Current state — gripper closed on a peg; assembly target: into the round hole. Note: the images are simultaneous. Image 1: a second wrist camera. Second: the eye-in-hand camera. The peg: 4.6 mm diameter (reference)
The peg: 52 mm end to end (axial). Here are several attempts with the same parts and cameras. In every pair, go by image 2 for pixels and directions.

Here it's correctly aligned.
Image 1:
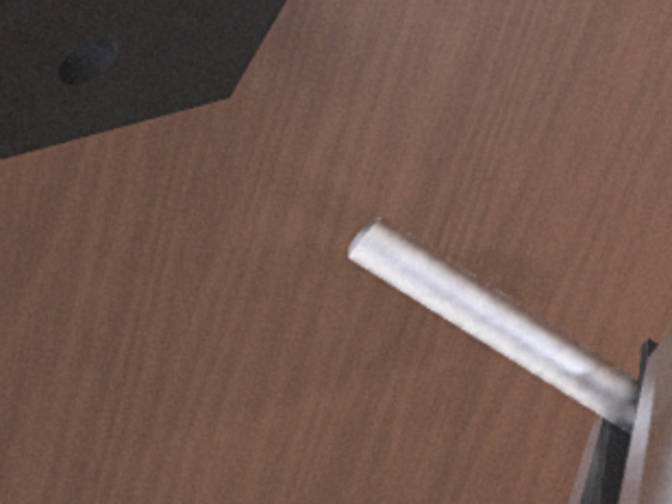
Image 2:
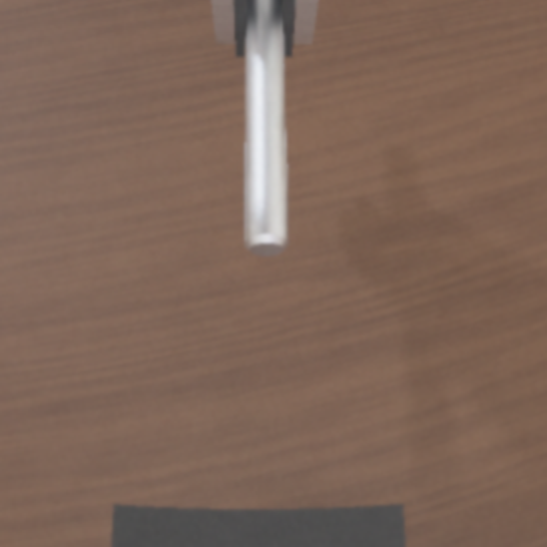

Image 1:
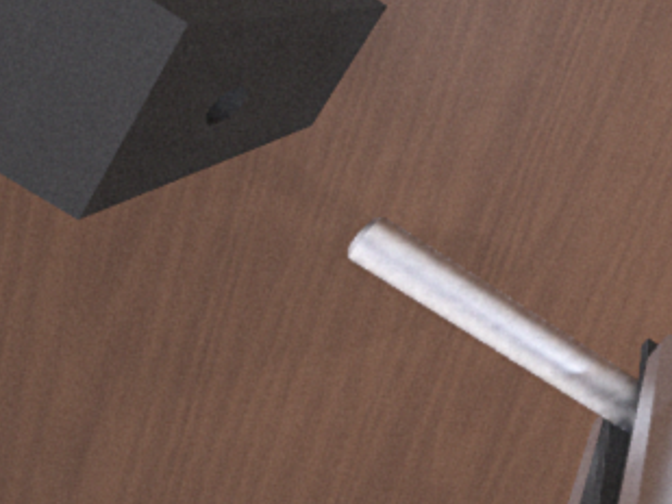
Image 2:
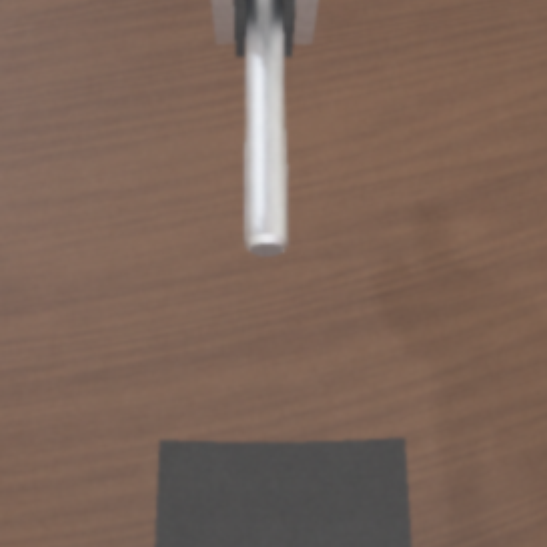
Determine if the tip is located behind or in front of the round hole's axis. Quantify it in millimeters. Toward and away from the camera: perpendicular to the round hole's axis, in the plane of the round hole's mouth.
In front, 8.7 mm

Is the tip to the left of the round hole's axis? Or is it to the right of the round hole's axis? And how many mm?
Left, 2.0 mm

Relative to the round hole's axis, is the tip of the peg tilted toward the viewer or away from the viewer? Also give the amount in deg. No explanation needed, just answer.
0 degrees

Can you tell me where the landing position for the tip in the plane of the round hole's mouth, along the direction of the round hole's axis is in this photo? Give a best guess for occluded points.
(267, 446)

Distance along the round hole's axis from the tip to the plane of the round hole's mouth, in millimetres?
20.3 mm

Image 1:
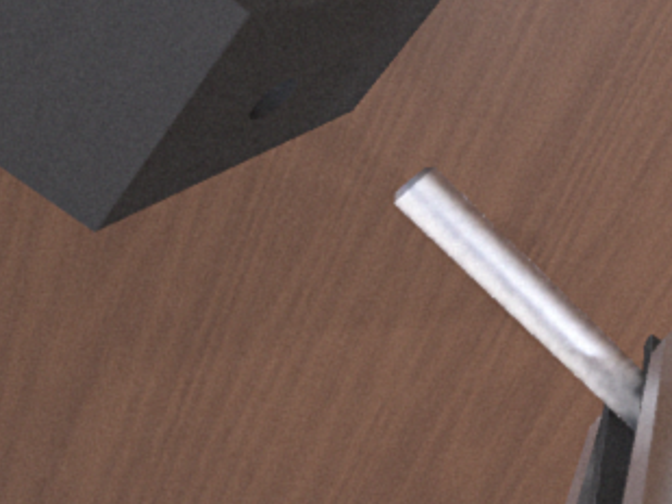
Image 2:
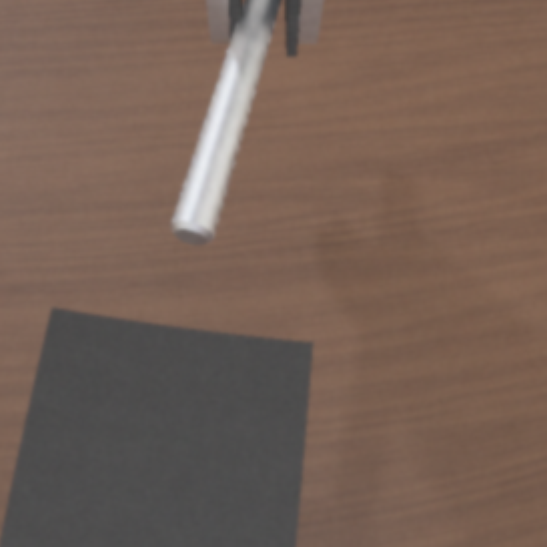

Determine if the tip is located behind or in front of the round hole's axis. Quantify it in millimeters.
In front, 0.4 mm

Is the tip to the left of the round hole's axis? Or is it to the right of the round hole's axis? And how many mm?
Left, 2.4 mm

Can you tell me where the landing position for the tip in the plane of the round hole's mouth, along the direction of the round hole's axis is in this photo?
(169, 362)

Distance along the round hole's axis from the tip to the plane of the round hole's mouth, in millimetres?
13.5 mm

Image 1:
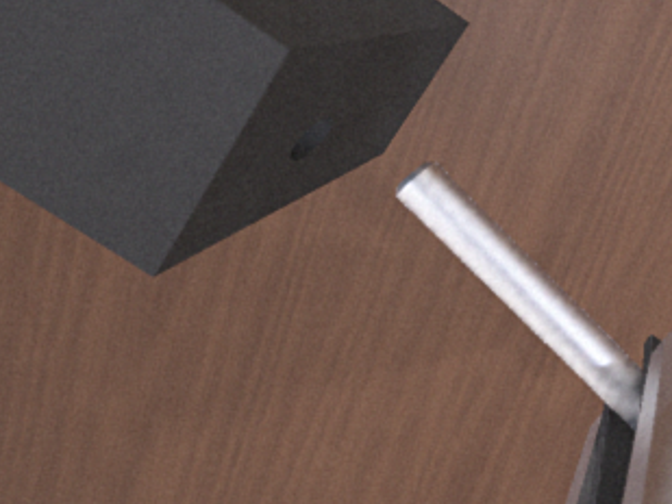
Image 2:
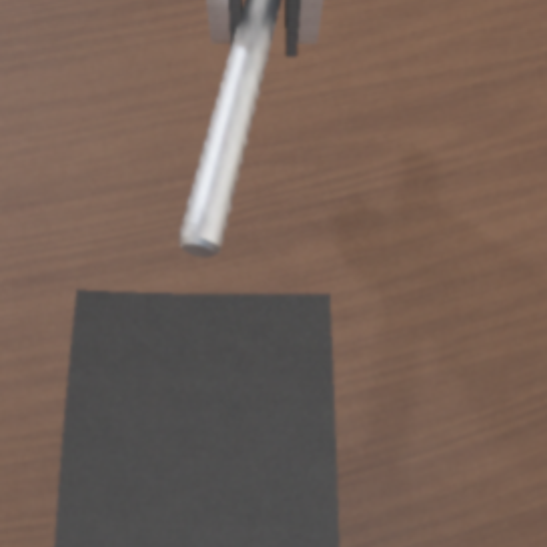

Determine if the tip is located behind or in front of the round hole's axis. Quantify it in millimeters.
Behind, 0.8 mm

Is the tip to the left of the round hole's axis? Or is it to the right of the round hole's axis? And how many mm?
Left, 2.3 mm

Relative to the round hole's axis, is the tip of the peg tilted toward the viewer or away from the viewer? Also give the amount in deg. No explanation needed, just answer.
Away, 1 degree

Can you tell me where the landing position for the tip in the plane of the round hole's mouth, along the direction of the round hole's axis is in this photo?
(194, 333)

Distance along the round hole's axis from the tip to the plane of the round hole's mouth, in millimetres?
9.1 mm
